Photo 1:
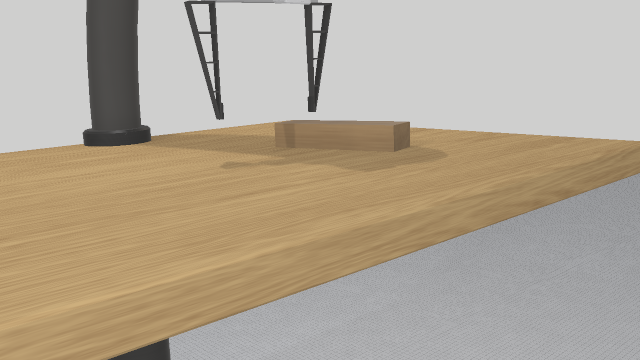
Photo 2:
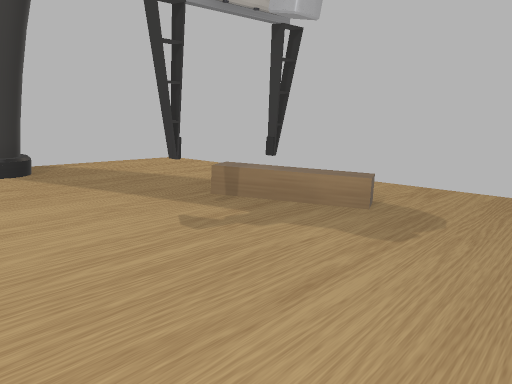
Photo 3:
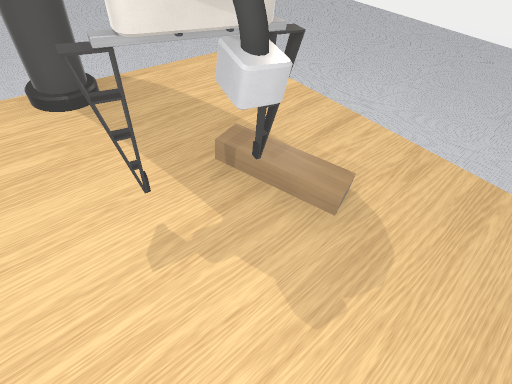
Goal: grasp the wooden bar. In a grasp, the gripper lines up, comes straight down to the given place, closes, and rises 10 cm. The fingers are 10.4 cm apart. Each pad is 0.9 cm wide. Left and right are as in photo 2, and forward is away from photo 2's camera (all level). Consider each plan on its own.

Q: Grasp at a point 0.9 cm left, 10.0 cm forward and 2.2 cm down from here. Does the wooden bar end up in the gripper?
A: No

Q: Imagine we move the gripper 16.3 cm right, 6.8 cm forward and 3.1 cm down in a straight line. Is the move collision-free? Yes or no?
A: No

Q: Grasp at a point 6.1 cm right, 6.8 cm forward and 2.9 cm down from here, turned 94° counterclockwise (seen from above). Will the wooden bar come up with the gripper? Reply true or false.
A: false

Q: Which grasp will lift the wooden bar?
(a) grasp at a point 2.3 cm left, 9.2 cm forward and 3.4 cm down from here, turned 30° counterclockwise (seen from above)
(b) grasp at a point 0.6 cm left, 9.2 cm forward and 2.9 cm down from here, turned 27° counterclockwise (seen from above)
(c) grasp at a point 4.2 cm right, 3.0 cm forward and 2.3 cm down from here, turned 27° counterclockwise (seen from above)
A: (b)

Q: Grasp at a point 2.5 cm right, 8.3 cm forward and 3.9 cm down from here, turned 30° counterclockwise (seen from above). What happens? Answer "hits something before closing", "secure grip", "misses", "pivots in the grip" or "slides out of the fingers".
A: secure grip

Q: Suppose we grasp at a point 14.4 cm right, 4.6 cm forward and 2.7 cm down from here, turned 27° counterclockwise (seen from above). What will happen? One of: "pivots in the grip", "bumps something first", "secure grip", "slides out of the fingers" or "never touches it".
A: never touches it

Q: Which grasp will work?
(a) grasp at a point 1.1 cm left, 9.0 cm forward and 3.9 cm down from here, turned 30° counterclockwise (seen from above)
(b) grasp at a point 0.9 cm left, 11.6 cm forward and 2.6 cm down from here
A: (a)

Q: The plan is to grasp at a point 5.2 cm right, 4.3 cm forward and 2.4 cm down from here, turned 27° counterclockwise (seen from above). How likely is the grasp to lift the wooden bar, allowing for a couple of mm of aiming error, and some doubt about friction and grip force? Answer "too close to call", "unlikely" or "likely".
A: too close to call

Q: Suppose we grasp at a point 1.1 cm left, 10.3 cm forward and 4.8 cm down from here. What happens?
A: A finger hits the table on the way in.
